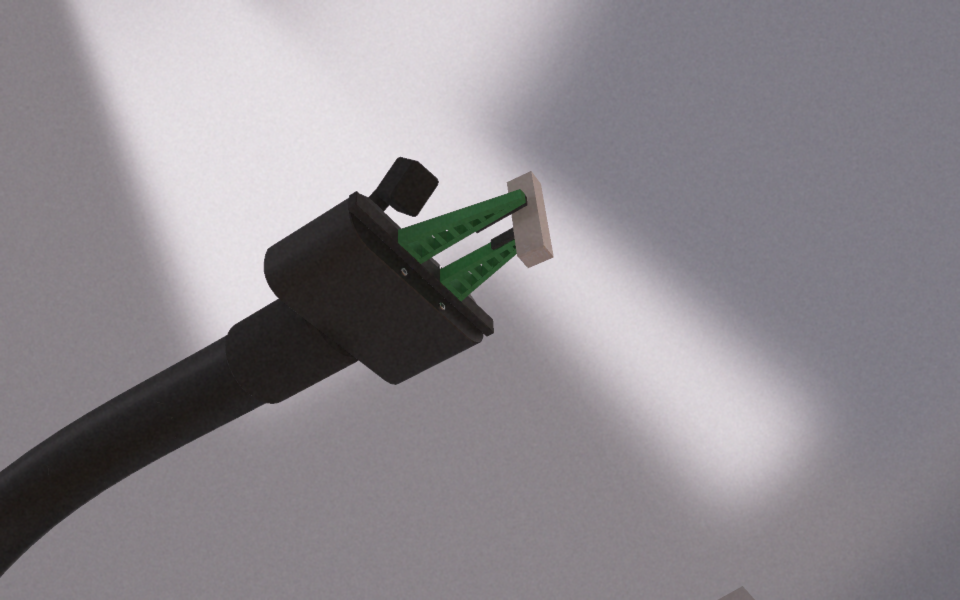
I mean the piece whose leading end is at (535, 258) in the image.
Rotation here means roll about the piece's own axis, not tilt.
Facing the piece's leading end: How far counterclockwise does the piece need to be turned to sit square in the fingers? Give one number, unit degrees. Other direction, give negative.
5
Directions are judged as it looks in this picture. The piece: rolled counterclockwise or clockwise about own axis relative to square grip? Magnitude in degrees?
5 deg clockwise
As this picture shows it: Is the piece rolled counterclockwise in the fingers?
no
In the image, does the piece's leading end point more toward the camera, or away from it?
toward
